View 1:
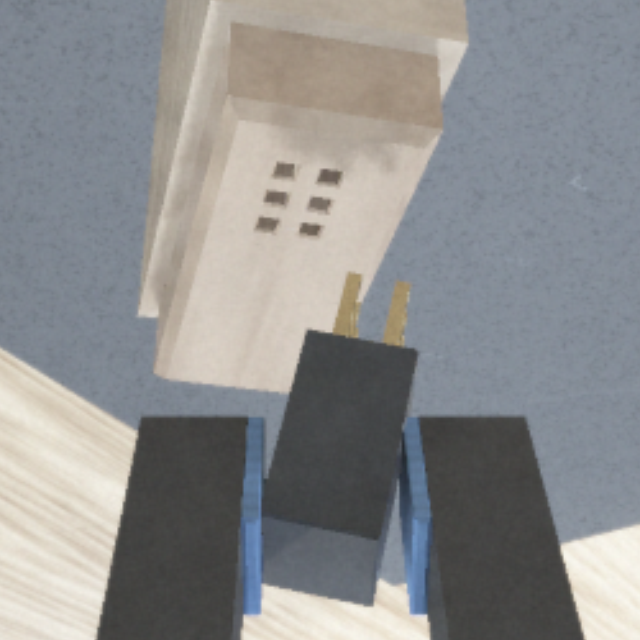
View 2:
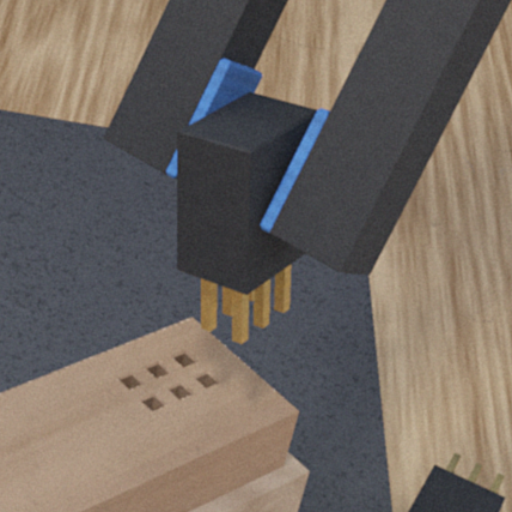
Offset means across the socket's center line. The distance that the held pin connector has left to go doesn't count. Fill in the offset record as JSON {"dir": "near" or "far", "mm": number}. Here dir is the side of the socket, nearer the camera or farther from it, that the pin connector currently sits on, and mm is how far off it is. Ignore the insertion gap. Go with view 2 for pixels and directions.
{"dir": "near", "mm": 2.3}
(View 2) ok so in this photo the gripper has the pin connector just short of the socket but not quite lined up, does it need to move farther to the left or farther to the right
farther to the left
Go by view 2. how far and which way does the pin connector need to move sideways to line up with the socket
8.4 mm left
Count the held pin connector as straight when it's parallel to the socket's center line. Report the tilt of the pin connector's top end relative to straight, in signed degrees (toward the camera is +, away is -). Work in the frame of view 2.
-6°
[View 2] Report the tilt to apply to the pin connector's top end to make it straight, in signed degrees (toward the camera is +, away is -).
+6°
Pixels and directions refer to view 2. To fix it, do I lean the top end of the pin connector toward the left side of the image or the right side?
Right side
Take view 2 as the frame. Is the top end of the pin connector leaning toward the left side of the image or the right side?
Left side
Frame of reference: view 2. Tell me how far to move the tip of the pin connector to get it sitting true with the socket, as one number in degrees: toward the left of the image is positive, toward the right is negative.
11°
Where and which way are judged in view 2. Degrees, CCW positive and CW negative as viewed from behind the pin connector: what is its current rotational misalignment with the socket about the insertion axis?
13°
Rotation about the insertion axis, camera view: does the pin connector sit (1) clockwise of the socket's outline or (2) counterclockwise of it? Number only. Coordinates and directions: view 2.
2
